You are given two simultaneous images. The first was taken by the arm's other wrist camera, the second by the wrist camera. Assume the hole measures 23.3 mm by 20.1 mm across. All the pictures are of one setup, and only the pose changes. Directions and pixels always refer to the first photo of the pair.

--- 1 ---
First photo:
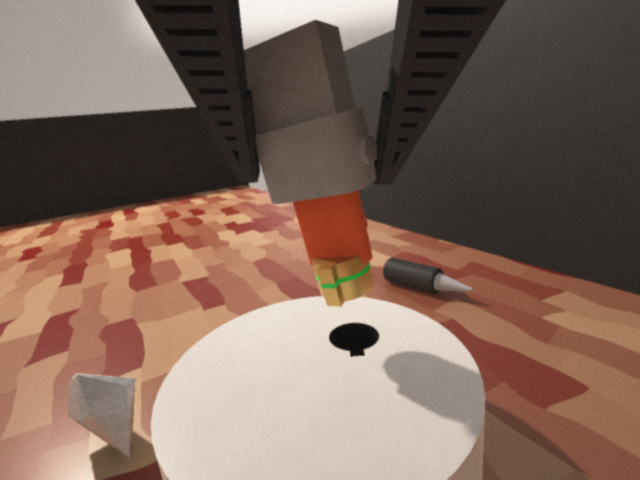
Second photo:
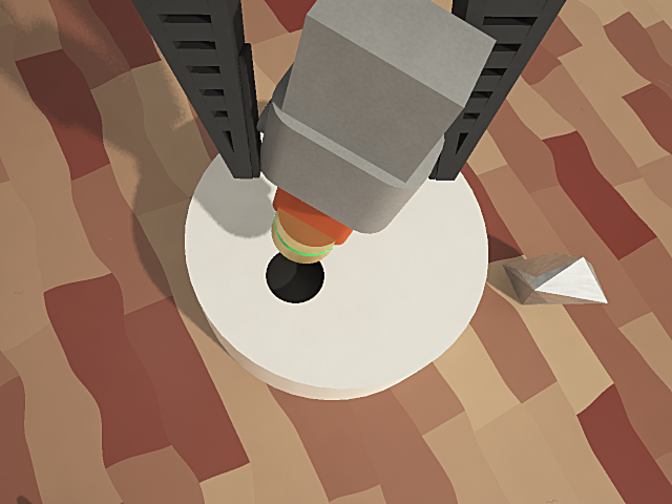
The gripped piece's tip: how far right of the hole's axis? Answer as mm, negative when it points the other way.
-1

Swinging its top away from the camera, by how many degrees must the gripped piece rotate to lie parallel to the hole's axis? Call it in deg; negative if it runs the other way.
1

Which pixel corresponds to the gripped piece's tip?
[347, 288]

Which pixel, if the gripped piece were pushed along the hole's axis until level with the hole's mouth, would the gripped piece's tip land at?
[352, 343]

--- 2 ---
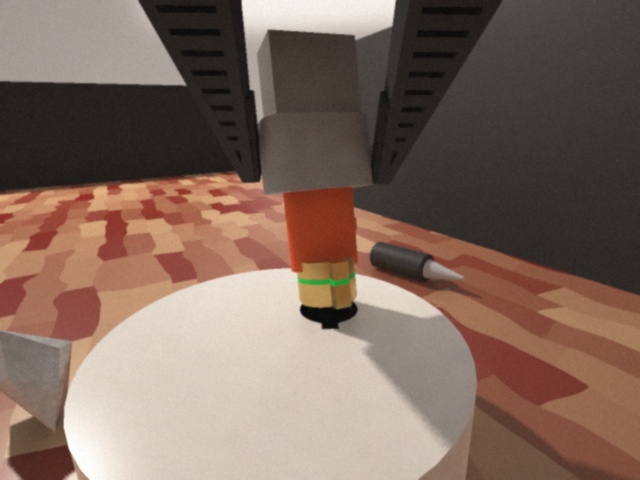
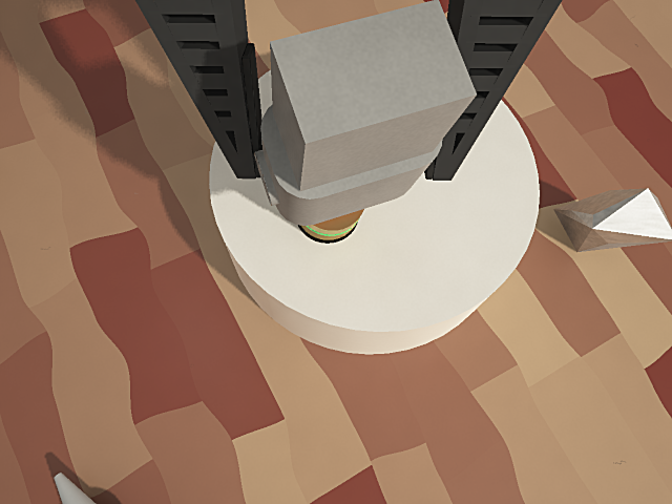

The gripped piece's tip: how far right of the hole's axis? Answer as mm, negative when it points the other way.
0

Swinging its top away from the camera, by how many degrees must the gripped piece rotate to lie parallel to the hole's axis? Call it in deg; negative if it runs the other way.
-11

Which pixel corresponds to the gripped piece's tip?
[328, 298]

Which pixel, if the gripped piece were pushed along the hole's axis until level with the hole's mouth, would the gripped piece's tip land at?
[328, 308]

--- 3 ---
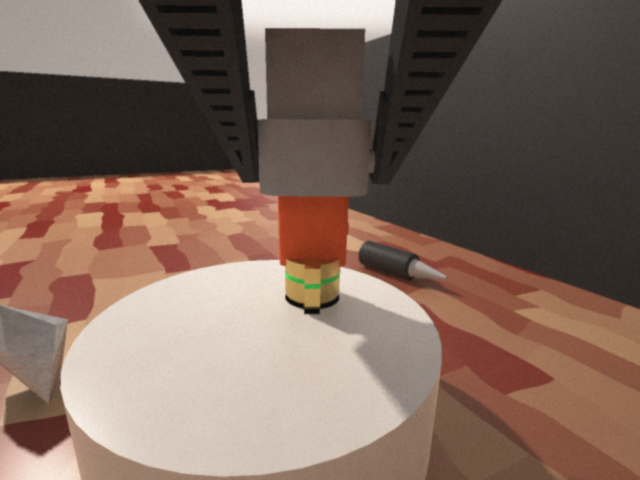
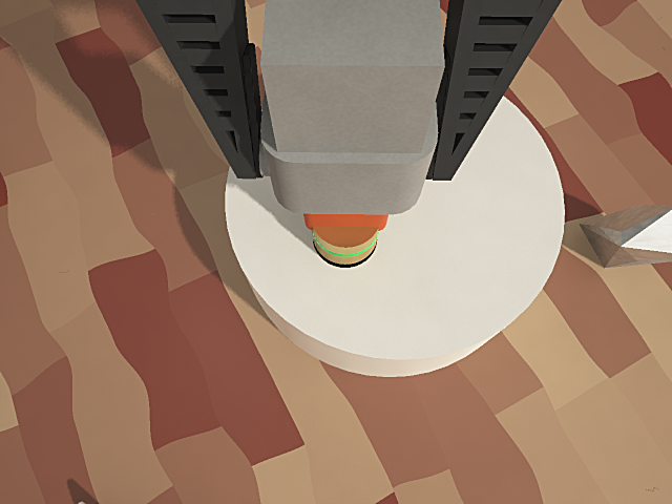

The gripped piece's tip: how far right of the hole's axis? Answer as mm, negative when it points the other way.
0

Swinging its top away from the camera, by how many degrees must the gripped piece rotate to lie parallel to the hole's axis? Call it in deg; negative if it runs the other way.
0

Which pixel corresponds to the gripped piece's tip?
[312, 292]

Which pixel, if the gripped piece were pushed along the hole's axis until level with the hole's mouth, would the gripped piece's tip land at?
[312, 296]

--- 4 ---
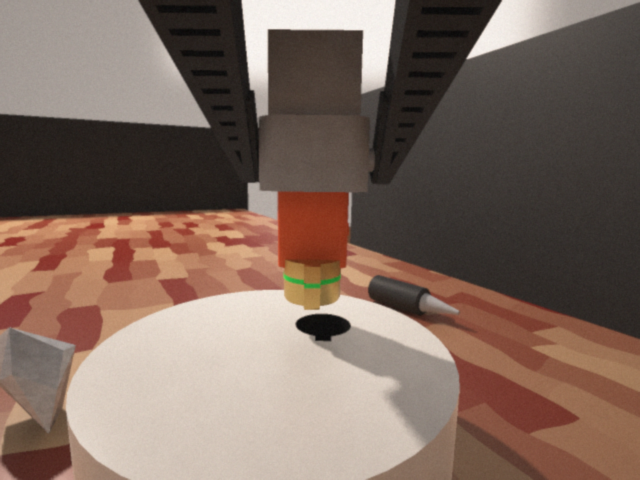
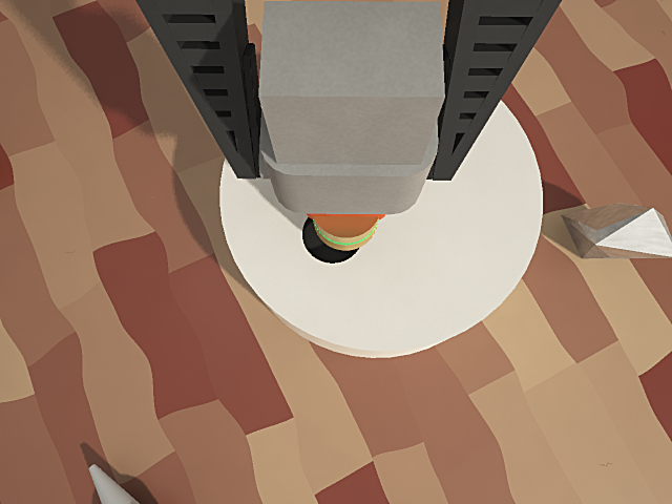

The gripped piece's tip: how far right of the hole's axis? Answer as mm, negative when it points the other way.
-4

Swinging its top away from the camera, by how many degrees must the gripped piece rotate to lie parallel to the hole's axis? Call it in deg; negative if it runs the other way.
0

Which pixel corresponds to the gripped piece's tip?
[311, 296]

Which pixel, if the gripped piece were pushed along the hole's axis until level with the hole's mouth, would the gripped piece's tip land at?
[311, 325]

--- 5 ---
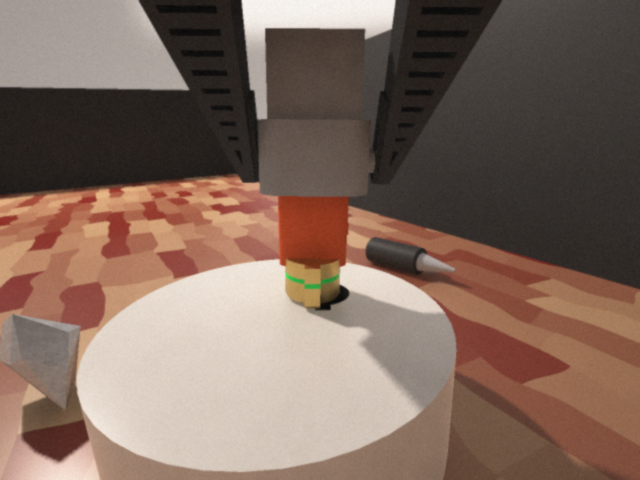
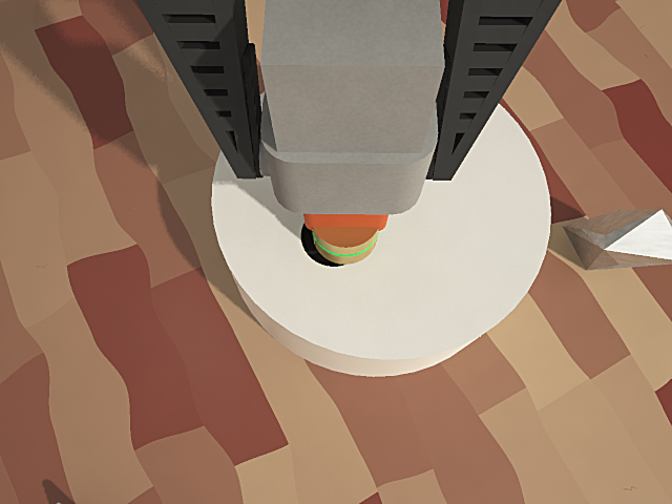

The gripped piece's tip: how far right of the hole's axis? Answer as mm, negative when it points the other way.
-4

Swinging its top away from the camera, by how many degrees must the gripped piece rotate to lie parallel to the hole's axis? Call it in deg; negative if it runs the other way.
0

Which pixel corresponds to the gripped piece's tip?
[312, 292]

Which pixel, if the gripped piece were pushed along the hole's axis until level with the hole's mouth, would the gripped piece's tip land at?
[312, 293]

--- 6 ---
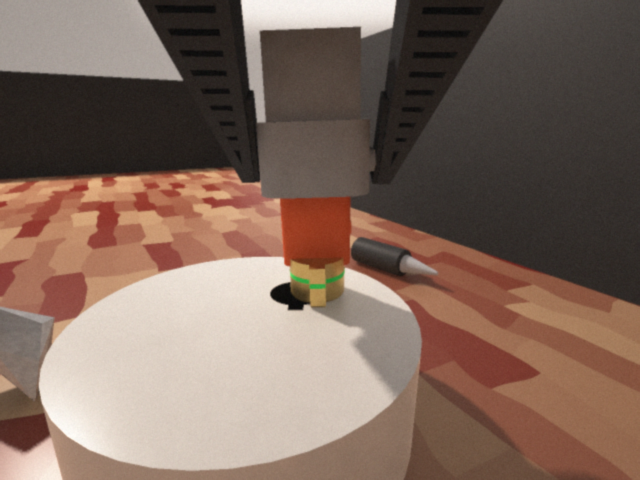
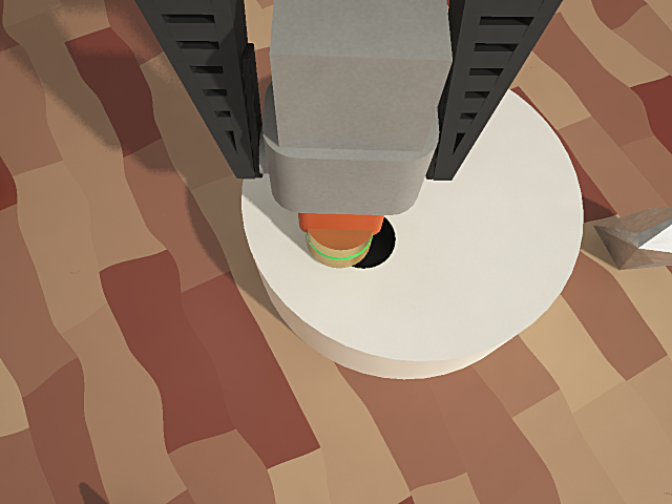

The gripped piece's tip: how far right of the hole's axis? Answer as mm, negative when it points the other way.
8

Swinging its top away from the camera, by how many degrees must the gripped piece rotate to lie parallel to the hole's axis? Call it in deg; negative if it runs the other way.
1

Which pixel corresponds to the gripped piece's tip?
[317, 290]

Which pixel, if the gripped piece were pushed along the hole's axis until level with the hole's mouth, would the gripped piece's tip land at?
[317, 291]
